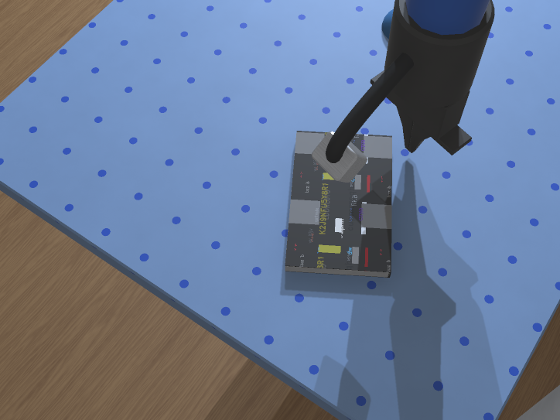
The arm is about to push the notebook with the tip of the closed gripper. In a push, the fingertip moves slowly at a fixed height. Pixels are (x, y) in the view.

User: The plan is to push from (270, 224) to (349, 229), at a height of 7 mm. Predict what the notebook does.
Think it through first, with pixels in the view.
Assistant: In the view, it goes mostly right.
The center of mass is at (341, 200).
The push's line passes below the center of mass.
Pushing right, below the center of mass, turns it counterclockwise.
Answer: It slides, and turns counterclockwise by about 30° (seen from above).
